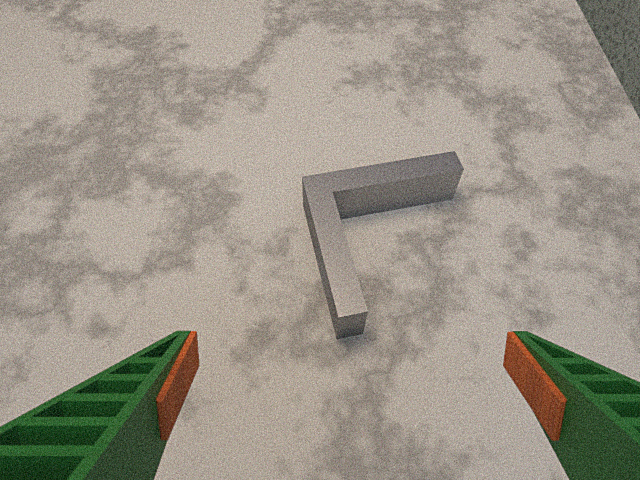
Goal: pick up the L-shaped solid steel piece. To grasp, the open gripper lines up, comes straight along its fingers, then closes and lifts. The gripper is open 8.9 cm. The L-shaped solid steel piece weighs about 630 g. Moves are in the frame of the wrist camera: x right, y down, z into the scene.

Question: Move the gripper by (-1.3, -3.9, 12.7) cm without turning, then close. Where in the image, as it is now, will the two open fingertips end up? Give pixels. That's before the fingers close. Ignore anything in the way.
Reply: (232, 225) and (394, 226)

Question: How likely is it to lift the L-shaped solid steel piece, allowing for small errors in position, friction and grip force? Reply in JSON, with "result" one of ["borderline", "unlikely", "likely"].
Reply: {"result": "borderline"}

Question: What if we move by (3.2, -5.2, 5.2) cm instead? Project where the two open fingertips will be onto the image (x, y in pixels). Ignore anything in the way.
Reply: (312, 188) and (537, 189)

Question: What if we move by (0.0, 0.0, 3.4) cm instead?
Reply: (222, 327) and (469, 327)
